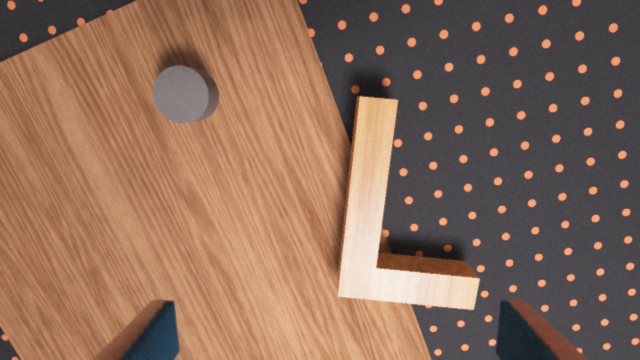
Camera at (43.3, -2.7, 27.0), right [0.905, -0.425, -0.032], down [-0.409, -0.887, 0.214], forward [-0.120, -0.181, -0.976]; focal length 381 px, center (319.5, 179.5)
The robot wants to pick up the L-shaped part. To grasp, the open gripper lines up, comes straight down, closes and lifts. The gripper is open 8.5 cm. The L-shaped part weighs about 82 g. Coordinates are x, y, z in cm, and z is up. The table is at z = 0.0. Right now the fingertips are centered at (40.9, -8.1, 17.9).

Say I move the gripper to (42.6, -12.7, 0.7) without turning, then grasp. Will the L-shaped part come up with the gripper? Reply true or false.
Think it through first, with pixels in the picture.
Open fingertips: (322, 228) and (441, 228)
Their height above the table: 0.7 cm
Way in: clear.
The fingers overlap it by 2.1 cm from their tips.
Width at the pads: 2.3 cm
Once gripped, the pads press on it head-on.
Weight: about 82 g
Center of mass: (384, 227), 1.7 cm horizontally from the middle of where it's gripped
The pads can hold that.
Answer: true
